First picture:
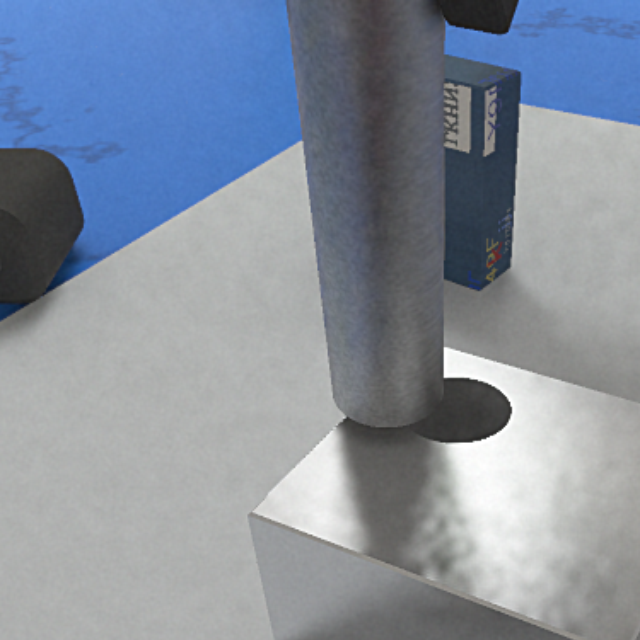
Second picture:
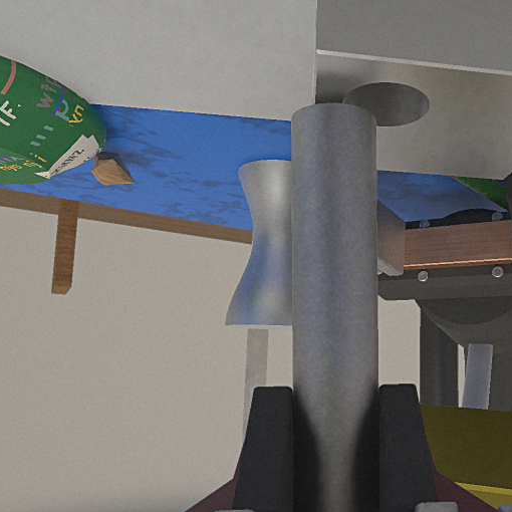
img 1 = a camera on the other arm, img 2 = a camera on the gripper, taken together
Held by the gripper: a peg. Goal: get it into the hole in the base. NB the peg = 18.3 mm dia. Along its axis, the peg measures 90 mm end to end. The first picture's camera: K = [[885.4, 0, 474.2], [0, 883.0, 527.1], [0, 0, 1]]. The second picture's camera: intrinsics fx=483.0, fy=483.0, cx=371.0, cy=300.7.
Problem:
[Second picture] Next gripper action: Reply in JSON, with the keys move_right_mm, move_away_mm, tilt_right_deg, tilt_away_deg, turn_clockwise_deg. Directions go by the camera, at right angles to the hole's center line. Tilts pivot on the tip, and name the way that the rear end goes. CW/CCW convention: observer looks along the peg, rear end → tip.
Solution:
{"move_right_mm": 11.1, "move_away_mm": -2.5, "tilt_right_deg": -2, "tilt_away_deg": -4, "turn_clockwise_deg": 0}
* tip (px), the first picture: (388, 390)
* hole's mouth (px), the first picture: (456, 408)
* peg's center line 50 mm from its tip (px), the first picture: (370, 75)
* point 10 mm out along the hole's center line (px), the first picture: (456, 357)
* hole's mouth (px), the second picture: (386, 106)
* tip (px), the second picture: (334, 121)
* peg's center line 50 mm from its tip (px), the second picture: (335, 352)
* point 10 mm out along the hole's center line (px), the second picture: (385, 151)
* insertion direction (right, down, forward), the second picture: [0.02, -0.99, 0.10]
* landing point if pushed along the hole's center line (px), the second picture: (334, 110)
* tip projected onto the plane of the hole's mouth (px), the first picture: (389, 402)
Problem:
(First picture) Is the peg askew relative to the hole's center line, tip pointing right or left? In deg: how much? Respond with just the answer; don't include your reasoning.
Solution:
0°
